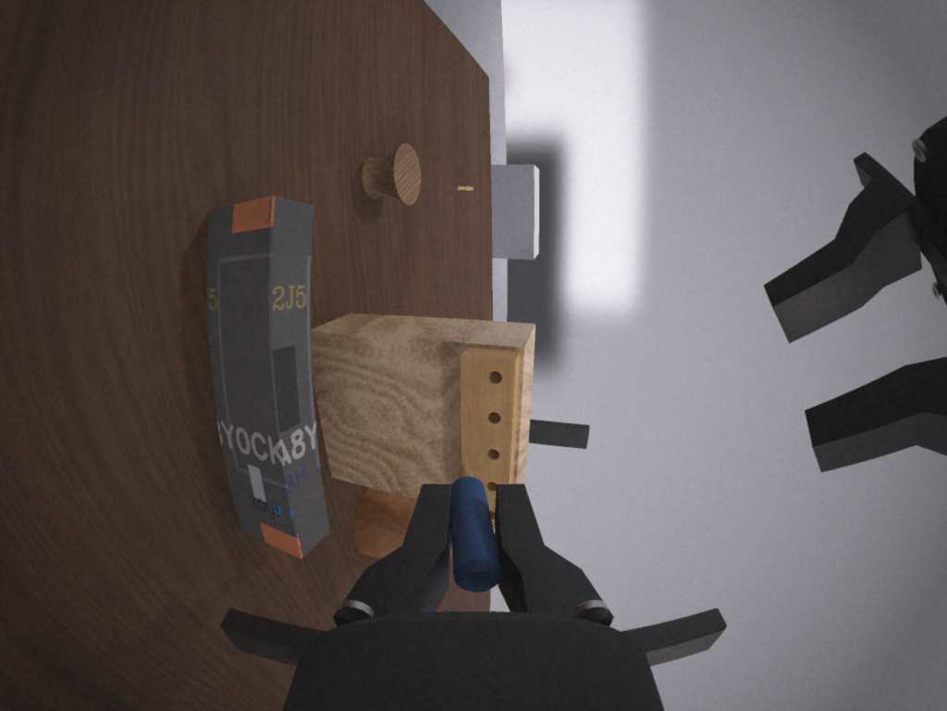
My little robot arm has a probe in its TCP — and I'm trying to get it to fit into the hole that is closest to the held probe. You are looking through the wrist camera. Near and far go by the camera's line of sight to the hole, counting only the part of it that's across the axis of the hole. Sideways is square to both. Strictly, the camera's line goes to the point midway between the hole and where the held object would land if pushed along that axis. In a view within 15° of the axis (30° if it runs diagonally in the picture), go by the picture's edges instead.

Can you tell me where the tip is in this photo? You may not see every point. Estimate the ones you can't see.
x=463, y=464

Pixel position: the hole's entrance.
x=494, y=418

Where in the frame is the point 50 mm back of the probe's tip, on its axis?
x=476, y=561

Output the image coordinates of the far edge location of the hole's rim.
x=491, y=423

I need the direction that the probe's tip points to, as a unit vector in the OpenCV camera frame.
[-0.08, -0.21, 0.98]

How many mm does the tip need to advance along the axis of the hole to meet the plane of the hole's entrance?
39 mm

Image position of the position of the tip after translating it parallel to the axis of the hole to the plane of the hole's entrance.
x=489, y=414

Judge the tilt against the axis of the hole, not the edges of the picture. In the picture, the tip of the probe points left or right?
left

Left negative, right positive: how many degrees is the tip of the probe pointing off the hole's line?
-16°

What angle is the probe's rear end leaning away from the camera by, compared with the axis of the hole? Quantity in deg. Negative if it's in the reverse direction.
-14
